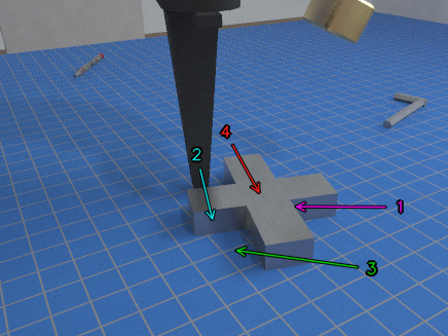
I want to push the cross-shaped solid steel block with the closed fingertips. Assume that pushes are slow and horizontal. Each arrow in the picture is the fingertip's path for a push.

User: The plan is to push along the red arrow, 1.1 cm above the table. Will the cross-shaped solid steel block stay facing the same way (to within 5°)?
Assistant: Yes.
